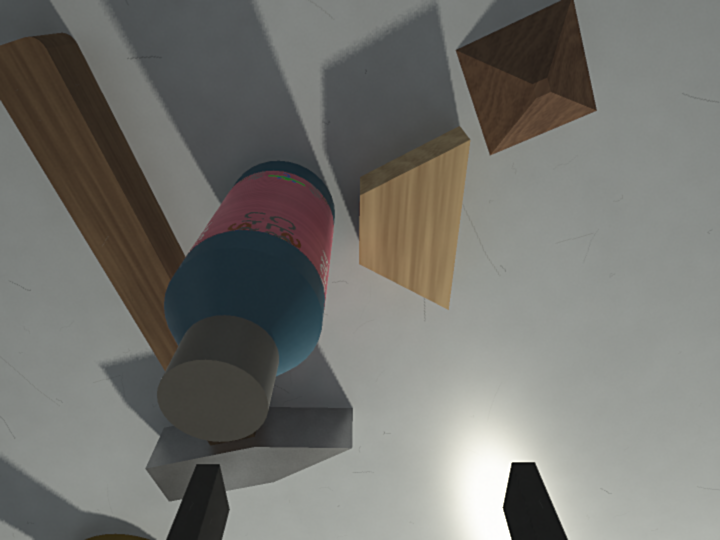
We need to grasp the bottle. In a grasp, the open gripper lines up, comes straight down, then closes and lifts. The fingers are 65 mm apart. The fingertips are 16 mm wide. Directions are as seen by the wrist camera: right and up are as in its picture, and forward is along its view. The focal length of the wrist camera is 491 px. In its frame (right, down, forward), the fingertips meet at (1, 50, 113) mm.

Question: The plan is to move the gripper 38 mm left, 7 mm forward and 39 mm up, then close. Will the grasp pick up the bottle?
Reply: No.

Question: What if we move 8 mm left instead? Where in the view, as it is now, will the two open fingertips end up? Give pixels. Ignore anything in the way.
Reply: (188, 487) and (469, 486)

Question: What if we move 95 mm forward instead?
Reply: (286, 388) and (439, 387)

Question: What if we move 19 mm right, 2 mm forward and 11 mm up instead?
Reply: (308, 436) and (584, 434)

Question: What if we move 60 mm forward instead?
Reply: (271, 412) and (455, 411)
